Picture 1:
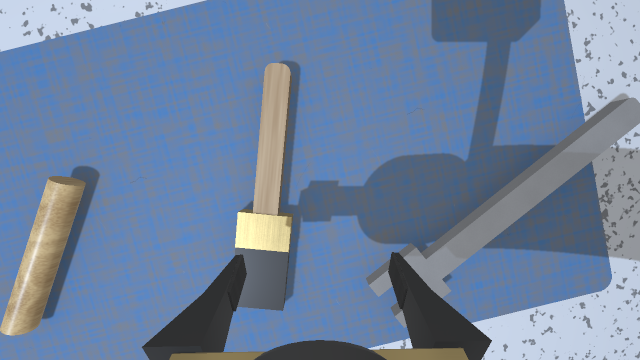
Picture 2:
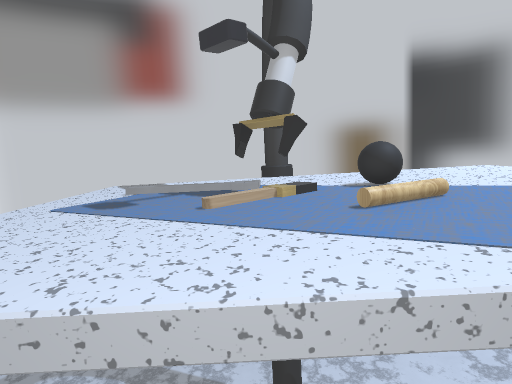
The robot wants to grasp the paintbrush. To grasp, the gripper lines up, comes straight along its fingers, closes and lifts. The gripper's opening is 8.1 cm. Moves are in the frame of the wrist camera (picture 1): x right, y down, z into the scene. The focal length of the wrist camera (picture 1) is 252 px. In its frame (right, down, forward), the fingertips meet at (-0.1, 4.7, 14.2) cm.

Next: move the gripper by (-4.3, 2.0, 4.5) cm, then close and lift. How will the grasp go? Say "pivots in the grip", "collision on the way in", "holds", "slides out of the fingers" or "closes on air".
holds

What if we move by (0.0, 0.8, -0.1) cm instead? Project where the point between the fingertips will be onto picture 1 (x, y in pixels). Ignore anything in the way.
(317, 276)
